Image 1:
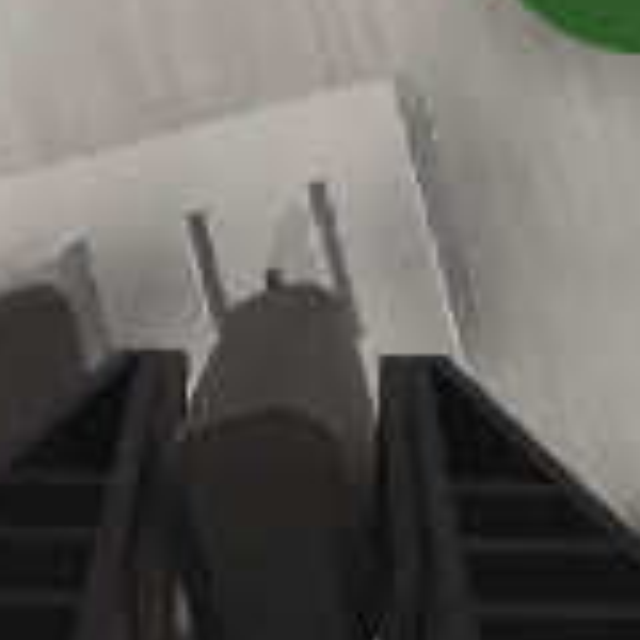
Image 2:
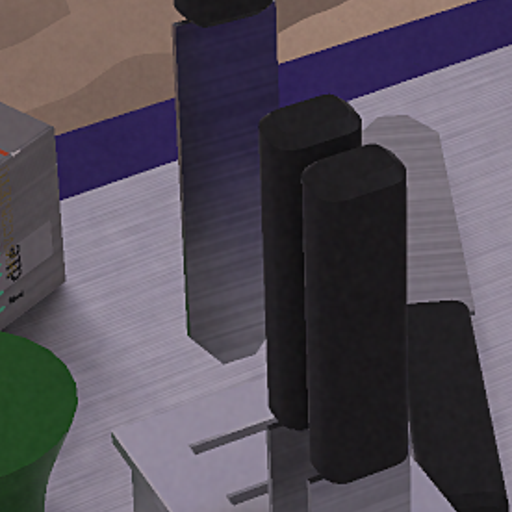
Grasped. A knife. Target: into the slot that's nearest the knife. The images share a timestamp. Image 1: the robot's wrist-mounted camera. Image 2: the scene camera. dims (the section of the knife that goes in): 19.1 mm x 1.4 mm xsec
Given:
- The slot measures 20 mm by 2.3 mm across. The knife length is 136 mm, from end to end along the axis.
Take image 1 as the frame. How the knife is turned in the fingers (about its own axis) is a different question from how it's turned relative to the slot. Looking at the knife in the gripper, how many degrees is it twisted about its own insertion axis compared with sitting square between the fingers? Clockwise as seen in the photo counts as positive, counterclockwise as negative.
-16.2°
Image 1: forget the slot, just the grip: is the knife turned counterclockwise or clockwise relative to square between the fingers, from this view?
counterclockwise
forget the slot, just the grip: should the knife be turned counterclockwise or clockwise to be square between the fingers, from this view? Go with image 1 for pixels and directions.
clockwise
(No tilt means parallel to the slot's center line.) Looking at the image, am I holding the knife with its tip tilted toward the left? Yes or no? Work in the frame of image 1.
Yes
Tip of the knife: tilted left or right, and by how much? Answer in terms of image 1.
Left by 5.6°
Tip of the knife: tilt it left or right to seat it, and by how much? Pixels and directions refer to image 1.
Right by 5.6°
